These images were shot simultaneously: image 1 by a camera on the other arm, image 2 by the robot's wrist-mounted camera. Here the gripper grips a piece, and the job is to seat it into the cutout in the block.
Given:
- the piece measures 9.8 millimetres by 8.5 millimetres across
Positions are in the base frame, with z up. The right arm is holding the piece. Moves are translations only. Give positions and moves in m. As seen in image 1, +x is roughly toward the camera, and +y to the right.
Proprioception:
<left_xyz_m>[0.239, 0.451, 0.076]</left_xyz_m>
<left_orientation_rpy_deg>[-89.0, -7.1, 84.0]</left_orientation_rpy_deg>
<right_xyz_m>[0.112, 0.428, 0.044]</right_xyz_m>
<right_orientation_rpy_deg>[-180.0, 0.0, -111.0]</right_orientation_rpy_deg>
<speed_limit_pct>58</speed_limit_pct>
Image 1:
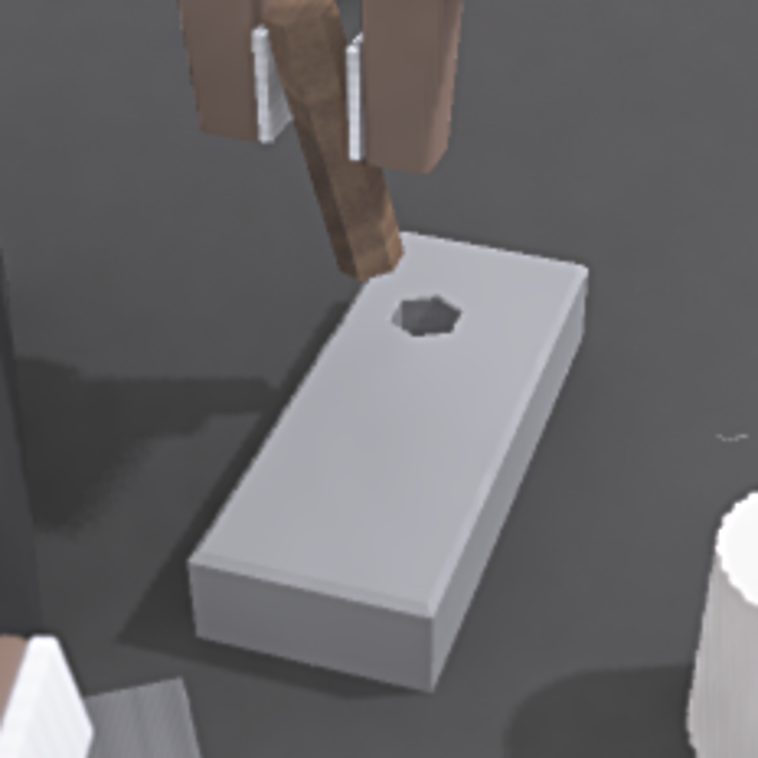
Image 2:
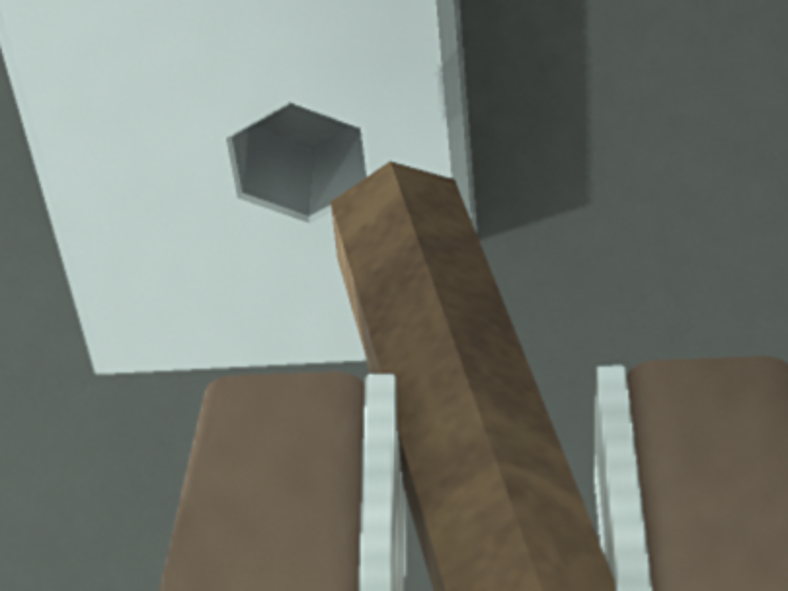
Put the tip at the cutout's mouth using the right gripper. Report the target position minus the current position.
[0.000, 0.008, -0.009]
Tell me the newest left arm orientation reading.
[-89.0, -7.1, 84.0]
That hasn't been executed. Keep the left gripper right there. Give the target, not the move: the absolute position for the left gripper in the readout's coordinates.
[0.239, 0.451, 0.076]
